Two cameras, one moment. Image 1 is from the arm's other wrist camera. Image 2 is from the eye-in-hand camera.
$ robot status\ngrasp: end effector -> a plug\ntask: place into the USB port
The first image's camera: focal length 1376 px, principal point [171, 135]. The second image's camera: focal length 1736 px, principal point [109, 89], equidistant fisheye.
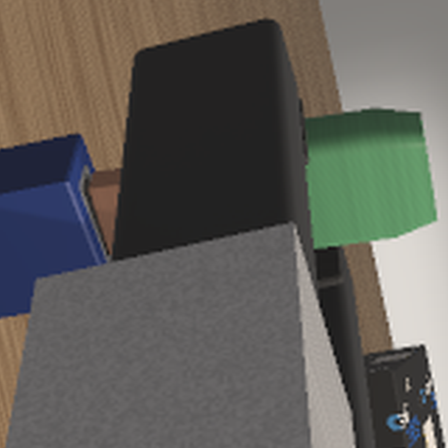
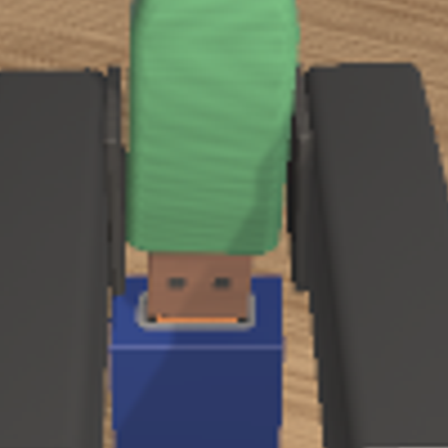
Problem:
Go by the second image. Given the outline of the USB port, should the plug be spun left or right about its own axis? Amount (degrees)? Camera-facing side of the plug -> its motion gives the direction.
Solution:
Left, 1.6°
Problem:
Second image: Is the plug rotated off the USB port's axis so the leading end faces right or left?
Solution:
Left
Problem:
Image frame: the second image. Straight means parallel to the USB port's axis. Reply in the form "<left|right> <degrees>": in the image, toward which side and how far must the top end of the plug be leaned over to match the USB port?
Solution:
left 3.3
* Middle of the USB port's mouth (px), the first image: [97, 214]
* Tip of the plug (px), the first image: [100, 214]
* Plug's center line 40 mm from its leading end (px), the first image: [378, 174]
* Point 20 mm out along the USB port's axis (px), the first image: [231, 188]
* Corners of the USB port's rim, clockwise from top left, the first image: [86, 170], [112, 239], [108, 258], [81, 189]
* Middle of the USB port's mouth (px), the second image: [196, 309]
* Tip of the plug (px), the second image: [196, 306]
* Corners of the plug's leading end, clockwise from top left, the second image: [146, 292], [246, 295], [247, 320], [146, 317]
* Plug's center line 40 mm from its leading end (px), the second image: [214, 25]
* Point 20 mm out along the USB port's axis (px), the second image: [195, 178]
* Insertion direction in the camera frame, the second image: [0.04, 0.82, 0.57]
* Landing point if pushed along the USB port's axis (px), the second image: [196, 309]
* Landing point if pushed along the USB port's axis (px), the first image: [97, 214]
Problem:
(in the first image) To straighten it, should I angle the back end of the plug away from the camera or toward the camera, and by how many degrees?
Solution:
Toward the camera, 1.8 degrees
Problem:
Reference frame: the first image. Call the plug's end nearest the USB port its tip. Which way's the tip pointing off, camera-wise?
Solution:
Toward the camera.
